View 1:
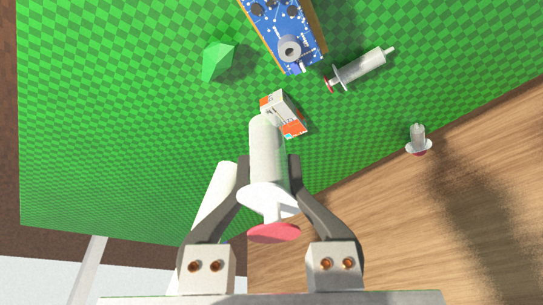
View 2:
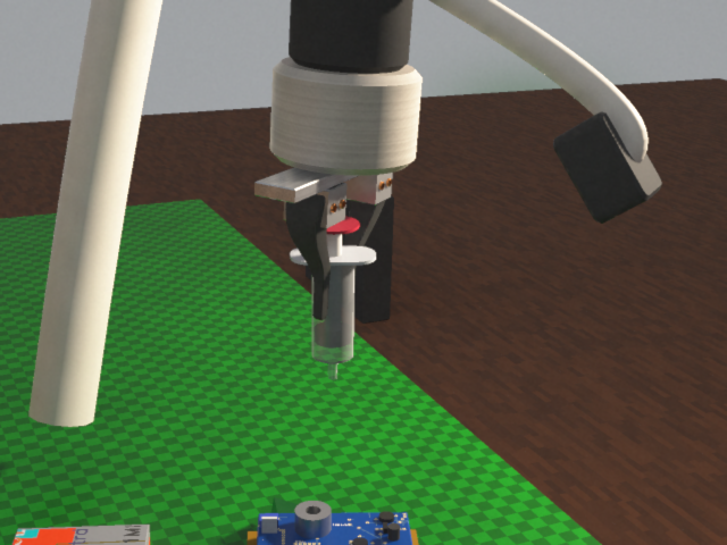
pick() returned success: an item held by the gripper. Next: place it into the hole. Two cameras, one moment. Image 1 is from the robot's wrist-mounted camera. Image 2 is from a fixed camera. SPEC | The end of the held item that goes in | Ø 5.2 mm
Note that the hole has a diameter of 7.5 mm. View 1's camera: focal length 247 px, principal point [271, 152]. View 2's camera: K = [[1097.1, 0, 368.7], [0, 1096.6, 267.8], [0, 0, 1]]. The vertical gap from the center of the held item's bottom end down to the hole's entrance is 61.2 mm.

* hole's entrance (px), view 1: [289, 52]
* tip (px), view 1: [264, 110]
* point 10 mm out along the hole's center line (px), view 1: [291, 59]
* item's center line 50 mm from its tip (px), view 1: [269, 179]
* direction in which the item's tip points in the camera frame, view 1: [-0.07, -0.80, 0.59]
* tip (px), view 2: [332, 377]
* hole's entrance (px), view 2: [313, 510]
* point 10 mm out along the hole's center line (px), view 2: [313, 492]
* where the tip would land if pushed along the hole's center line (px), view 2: [330, 488]
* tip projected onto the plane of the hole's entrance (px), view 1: [261, 55]

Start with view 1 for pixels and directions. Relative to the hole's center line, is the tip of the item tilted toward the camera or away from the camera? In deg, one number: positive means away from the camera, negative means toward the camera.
-0.2

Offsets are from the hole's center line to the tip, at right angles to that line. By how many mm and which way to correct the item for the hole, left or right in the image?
21.6 mm right

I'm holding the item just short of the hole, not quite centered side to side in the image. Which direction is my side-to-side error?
Leftward.
